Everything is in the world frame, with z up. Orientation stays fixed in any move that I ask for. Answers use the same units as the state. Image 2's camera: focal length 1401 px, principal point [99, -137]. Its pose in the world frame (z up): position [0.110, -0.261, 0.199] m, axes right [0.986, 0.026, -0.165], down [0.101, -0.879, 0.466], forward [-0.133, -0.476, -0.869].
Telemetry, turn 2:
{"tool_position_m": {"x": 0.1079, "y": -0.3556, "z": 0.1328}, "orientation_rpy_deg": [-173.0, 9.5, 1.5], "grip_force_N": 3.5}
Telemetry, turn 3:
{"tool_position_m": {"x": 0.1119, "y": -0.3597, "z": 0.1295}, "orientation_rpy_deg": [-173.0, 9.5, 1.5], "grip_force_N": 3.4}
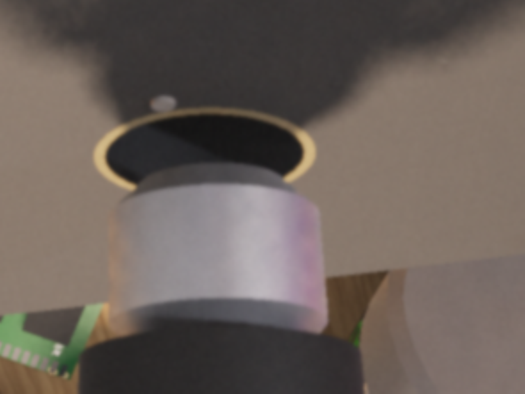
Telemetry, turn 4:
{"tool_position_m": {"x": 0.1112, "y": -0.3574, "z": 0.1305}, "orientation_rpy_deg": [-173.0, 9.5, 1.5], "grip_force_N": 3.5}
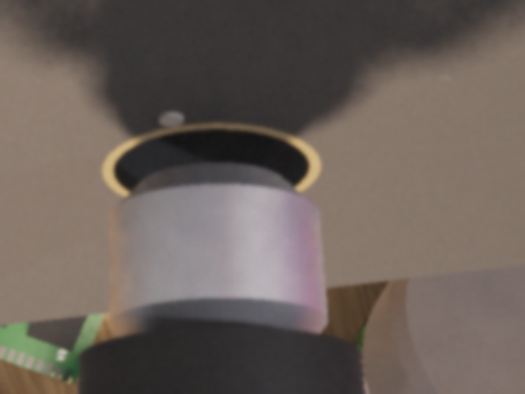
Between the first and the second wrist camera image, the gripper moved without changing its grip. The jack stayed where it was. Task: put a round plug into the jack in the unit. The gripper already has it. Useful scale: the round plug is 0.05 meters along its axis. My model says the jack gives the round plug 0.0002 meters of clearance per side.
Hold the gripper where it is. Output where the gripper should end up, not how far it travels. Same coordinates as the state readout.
{"x": 0.1112, "y": -0.3574, "z": 0.1305}
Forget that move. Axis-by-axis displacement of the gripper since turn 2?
{"x": 0.0033, "y": -0.0018, "z": -0.0023}
